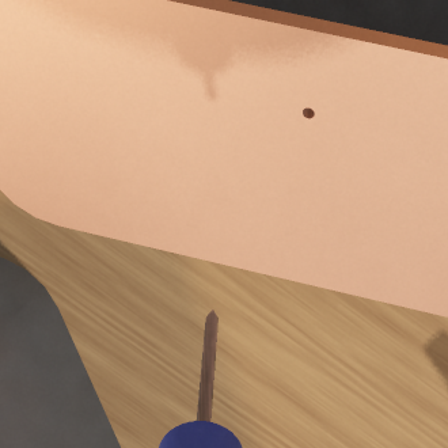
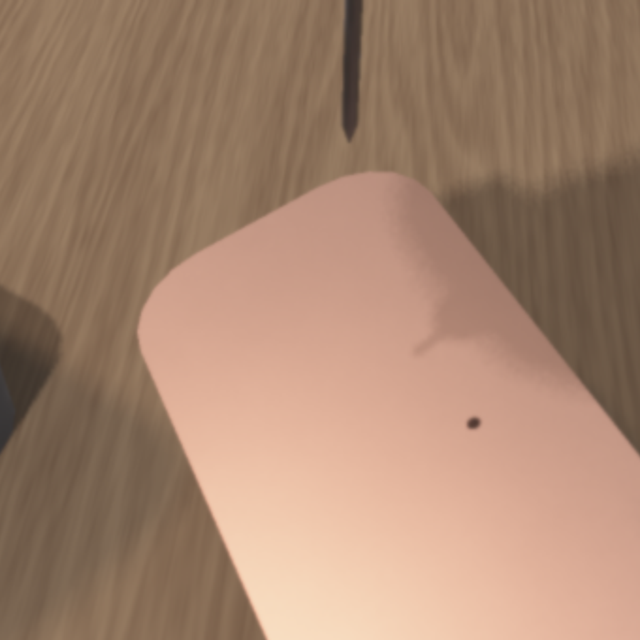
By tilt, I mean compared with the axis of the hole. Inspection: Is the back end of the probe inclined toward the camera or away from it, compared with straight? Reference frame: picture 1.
The back end is inclined 19° toward the camera.
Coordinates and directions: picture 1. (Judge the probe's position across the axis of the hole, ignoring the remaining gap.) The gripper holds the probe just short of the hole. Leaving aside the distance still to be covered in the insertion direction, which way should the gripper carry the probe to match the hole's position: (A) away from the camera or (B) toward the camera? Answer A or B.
B
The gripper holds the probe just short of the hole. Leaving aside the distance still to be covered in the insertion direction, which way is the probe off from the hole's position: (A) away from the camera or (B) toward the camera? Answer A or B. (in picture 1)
A
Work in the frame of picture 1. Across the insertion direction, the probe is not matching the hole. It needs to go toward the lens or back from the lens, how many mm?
Toward the lens, 1.2 mm.
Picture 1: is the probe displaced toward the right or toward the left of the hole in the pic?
toward the left
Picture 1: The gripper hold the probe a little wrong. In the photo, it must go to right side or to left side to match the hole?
Right side
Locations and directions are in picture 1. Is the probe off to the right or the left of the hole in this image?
The left
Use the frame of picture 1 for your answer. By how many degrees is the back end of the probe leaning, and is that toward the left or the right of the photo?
9°, toward the right.
